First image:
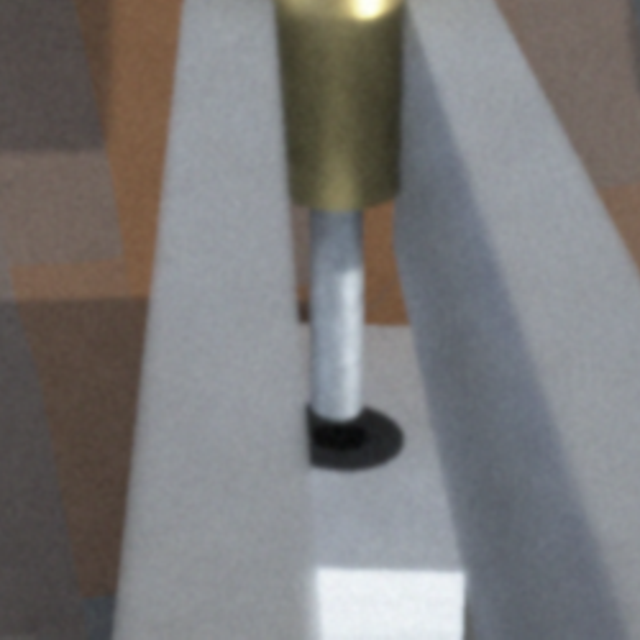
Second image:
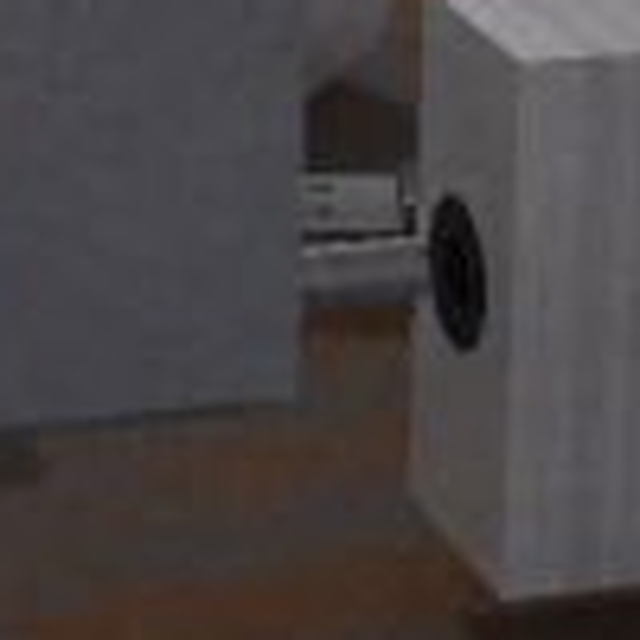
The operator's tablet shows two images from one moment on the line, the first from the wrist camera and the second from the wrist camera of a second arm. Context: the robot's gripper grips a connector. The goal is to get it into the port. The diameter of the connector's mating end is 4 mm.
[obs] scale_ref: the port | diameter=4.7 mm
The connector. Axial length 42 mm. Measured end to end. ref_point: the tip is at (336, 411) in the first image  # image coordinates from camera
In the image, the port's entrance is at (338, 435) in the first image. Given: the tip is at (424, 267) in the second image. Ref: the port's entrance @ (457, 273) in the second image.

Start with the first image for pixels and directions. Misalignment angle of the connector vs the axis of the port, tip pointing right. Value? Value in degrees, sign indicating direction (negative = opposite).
2.0
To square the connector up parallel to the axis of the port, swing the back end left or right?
Right
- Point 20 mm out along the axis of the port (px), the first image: (346, 184)
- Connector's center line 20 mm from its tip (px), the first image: (335, 158)
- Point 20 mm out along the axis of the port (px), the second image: (154, 303)
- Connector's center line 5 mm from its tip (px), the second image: (350, 275)
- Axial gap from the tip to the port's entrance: 2.3 mm
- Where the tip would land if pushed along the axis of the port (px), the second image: (458, 263)
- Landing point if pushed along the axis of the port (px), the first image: (335, 440)
